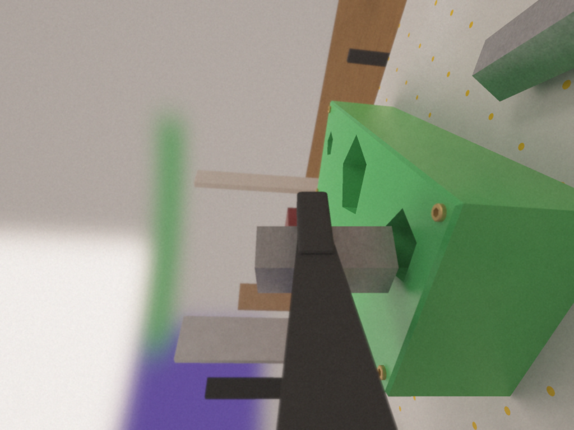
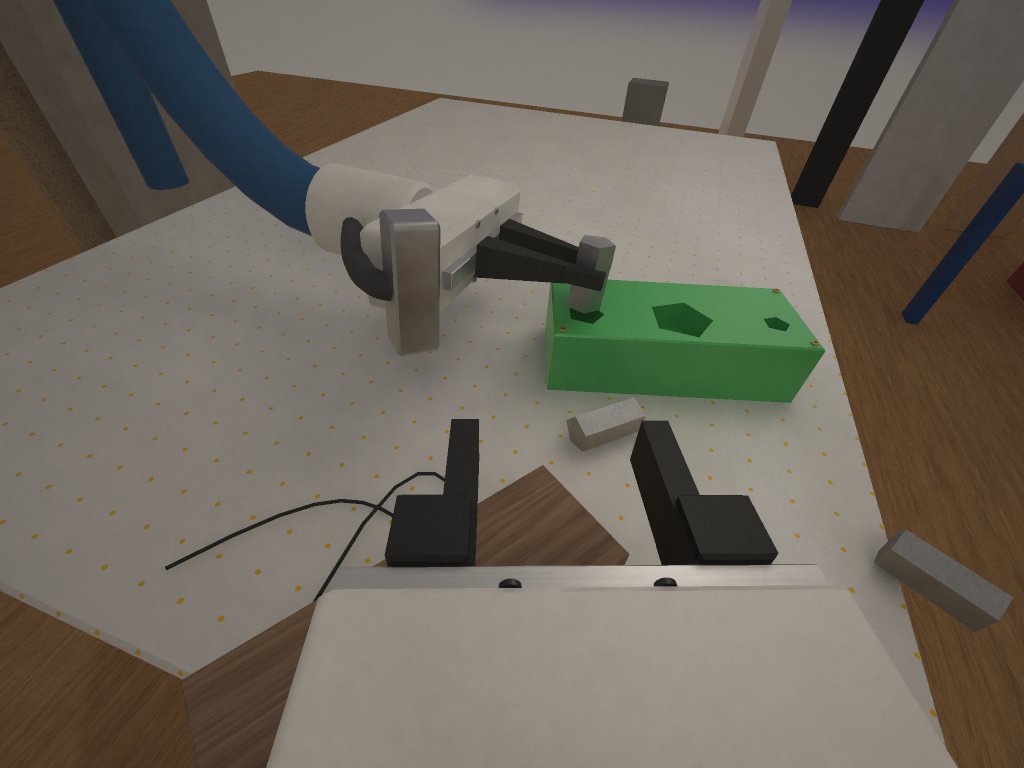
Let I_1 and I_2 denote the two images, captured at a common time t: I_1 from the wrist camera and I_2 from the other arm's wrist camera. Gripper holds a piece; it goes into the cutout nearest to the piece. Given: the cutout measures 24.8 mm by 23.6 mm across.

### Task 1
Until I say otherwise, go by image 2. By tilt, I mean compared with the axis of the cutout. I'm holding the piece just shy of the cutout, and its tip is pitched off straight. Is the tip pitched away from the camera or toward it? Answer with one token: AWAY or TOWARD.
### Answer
TOWARD
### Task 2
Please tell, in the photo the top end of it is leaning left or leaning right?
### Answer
right
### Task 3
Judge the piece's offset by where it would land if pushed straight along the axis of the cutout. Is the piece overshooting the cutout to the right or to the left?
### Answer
left
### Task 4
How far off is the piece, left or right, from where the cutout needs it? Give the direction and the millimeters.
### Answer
2.8 mm left
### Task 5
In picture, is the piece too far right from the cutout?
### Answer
No
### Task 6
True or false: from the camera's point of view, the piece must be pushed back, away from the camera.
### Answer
False
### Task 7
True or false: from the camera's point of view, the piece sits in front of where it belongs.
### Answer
False
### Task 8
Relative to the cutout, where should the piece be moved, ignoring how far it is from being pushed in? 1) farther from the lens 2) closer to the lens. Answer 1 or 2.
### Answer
2
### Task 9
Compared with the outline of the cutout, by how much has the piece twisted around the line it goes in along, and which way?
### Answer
Clockwise, 17°.
